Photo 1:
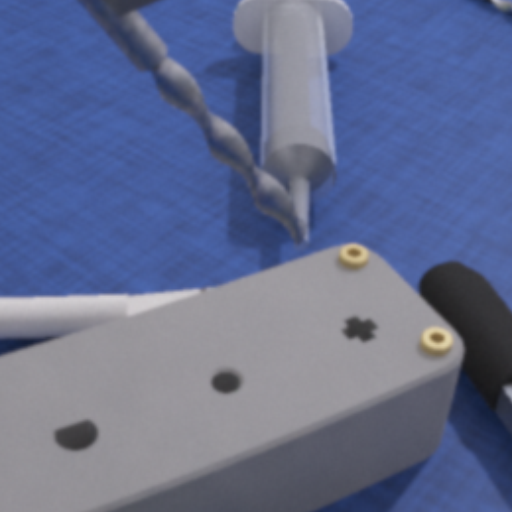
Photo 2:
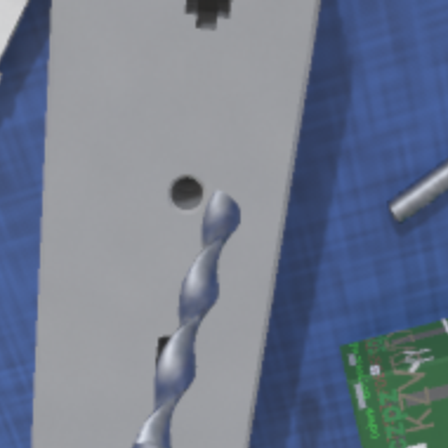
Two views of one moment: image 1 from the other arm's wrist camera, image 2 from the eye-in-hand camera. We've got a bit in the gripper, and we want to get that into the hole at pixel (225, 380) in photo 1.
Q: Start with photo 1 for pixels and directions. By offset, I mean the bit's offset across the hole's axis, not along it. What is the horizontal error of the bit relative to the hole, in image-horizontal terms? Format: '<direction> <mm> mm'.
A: right 9.5 mm
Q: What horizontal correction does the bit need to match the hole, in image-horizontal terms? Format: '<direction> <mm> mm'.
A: left 9.5 mm
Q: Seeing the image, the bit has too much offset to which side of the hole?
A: The right
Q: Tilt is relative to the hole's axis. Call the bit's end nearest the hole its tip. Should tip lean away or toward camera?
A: toward
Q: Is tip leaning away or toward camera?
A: away
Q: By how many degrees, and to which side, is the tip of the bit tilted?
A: 33° to the right
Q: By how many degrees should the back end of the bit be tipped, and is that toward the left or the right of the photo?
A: 33°, toward the right.
